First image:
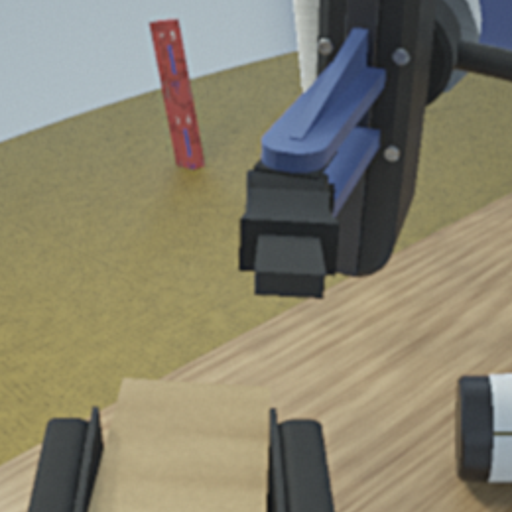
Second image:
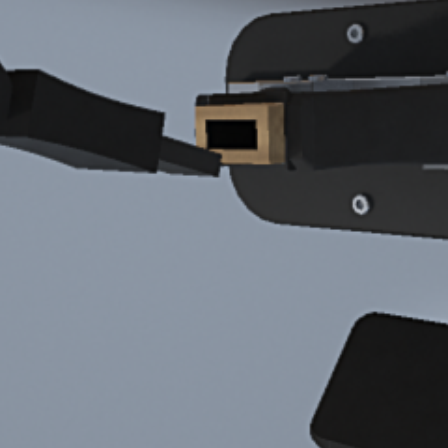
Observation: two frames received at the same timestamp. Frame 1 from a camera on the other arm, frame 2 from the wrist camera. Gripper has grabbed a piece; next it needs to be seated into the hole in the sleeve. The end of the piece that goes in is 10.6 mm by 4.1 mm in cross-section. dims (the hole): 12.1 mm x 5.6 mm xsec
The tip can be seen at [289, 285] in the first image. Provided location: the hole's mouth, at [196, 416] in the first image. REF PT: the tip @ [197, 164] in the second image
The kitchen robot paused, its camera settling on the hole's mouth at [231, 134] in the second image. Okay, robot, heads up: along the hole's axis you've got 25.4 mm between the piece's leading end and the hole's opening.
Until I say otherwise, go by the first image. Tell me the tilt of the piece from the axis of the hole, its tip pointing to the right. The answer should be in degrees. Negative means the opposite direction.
-1
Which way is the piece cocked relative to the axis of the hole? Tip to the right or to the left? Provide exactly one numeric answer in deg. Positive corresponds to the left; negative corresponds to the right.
1
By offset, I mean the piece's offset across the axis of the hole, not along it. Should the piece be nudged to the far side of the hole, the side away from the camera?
Yes
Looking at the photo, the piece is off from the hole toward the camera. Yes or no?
Yes
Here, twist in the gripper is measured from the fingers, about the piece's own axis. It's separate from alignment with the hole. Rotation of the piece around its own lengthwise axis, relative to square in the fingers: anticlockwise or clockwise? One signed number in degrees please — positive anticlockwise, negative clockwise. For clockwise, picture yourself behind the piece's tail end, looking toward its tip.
1
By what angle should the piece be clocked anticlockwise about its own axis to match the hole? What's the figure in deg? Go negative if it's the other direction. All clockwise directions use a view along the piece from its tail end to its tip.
1
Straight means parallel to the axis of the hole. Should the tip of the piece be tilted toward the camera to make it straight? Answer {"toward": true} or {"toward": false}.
{"toward": false}
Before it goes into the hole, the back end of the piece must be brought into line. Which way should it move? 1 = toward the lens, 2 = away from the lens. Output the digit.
1
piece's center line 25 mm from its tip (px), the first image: [288, 241]
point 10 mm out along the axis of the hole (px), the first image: [203, 366]
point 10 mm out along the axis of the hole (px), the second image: [200, 137]
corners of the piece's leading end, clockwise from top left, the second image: [176, 153], [222, 155], [219, 177], [173, 174]
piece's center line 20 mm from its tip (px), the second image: [123, 142]
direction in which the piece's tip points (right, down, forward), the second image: [0.66, 0.24, 0.71]
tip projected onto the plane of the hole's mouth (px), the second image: [279, 155]
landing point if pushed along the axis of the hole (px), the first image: [289, 398]
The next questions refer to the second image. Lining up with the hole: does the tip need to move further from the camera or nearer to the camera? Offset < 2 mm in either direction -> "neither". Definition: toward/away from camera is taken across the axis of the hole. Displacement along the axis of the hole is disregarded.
further
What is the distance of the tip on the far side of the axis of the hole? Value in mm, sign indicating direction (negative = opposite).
-11.0
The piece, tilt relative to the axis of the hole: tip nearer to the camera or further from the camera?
further
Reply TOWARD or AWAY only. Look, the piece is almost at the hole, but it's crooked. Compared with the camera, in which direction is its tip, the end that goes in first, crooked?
AWAY
